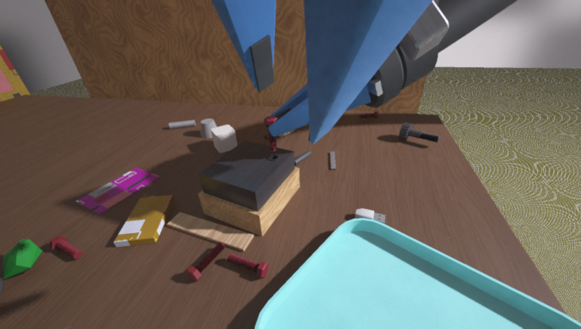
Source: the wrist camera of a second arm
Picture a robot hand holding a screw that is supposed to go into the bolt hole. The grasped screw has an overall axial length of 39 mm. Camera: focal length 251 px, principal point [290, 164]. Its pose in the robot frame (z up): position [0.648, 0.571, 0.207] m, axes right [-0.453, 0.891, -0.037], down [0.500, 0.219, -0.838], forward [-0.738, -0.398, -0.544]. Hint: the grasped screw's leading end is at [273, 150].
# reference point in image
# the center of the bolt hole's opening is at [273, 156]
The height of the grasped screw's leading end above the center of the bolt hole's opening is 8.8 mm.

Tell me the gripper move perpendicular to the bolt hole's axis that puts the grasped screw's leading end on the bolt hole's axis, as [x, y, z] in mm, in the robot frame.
[0.1, -0.1, 0.0]
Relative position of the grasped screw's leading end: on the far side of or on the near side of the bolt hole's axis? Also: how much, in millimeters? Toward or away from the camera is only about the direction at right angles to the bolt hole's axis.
Can't tell exactly from this view: somewhere between 6.0 mm to the near side and 4.0 mm to the far side. A closer look or another angle would help.
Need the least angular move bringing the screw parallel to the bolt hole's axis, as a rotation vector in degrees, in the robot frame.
[0, 0, 0]
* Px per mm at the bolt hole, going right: 0.9
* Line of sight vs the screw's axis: 61°
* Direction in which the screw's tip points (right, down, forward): [0.04, 0.84, 0.54]
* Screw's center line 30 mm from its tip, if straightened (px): [271, 125]
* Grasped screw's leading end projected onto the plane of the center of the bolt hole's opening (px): [273, 156]
